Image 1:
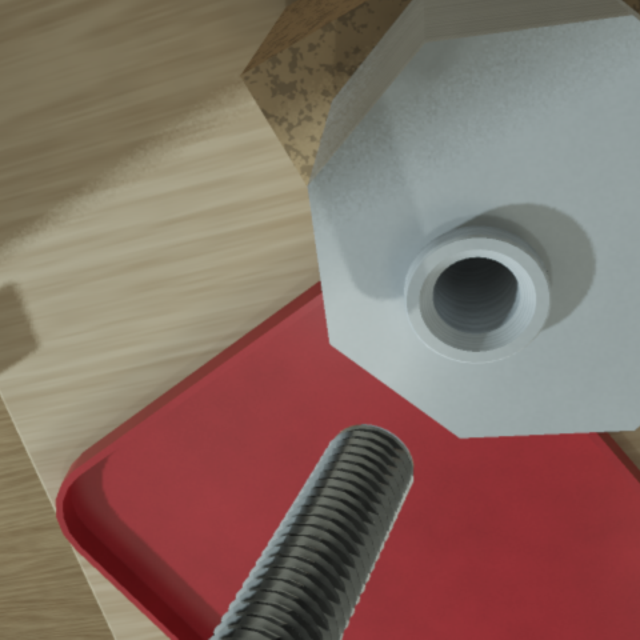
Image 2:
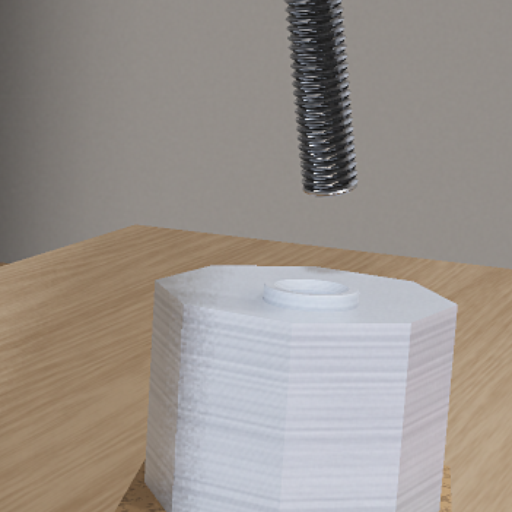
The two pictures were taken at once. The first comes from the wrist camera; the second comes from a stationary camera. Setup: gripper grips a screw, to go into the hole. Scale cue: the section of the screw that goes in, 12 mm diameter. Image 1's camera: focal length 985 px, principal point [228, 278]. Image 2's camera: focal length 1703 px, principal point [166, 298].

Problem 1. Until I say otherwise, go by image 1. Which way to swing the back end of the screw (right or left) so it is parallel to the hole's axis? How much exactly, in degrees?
14° right
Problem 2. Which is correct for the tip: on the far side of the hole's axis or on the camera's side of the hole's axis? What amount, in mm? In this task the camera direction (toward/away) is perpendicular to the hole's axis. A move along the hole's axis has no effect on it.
11.2 mm to the far side
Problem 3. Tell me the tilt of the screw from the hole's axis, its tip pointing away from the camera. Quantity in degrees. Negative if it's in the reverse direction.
2
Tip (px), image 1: [372, 460]
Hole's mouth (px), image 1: [477, 301]
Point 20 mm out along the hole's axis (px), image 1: [485, 370]
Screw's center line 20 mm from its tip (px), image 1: [323, 552]
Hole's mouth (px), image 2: [311, 286]
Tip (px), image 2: [330, 188]
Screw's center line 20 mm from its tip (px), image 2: [322, 95]
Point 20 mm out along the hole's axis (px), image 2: [317, 197]
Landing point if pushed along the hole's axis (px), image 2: [321, 303]
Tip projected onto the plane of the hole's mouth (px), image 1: [378, 368]
